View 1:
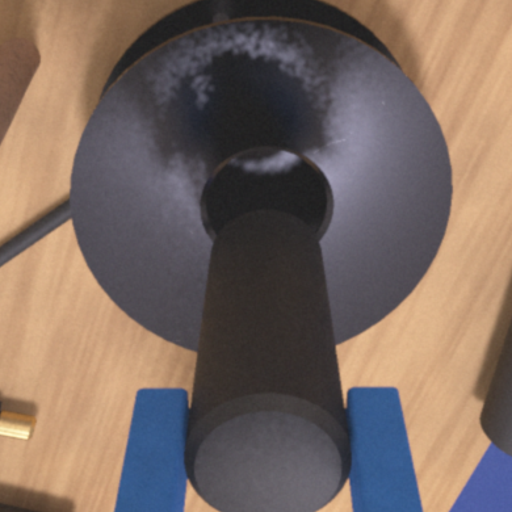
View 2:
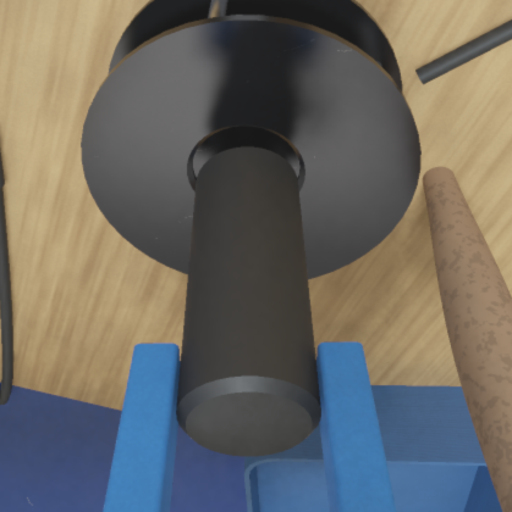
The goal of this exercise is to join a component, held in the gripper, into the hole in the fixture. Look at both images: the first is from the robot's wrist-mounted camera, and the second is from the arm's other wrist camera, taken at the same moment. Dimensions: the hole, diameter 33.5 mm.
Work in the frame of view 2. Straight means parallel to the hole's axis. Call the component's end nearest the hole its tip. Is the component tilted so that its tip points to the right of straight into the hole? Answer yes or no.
no
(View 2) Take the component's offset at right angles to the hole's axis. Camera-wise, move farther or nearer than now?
Farther
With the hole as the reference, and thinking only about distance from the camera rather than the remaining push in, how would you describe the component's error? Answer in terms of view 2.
Closer to the camera than the target
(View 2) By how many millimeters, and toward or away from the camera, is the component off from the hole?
7.4 mm toward the camera.
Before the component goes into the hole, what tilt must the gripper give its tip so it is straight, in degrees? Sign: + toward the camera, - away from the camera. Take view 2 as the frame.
-1.7°
